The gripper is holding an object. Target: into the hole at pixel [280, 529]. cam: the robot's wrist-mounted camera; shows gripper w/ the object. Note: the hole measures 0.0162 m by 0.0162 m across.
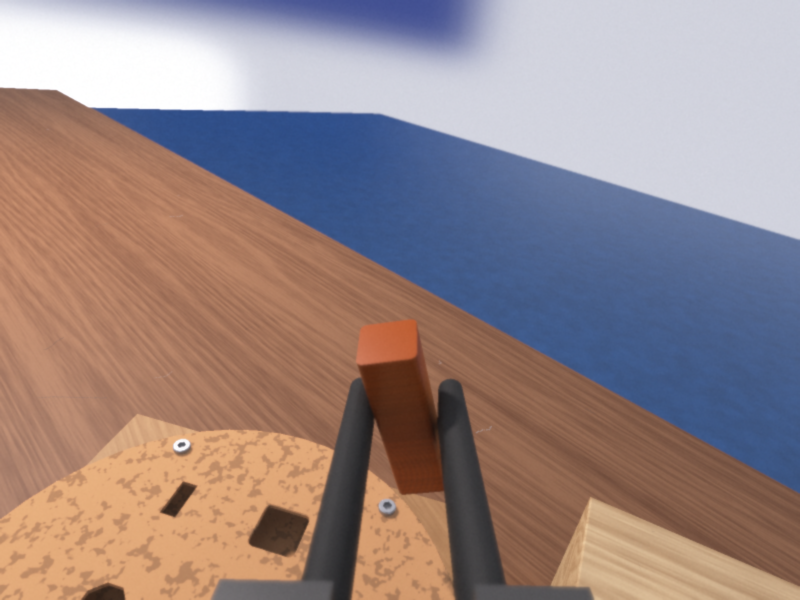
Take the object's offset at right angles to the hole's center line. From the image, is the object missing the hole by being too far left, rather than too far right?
No
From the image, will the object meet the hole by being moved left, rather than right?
Yes
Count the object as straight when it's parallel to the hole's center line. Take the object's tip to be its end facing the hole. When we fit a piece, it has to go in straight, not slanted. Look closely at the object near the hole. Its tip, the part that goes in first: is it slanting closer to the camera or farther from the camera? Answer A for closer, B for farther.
B
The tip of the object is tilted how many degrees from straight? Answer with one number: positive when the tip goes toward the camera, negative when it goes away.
-6°
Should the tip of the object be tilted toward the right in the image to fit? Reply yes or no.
no
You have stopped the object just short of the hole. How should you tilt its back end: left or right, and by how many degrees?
Right, 18°
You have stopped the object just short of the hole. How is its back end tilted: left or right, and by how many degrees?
Left, 18°
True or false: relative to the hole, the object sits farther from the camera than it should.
True
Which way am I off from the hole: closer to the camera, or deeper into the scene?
Deeper into the scene.
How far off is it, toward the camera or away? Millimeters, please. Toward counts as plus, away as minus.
-9.4 mm
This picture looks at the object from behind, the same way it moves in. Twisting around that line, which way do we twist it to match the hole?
Clockwise.
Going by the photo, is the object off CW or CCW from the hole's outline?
It's off 12° CCW.
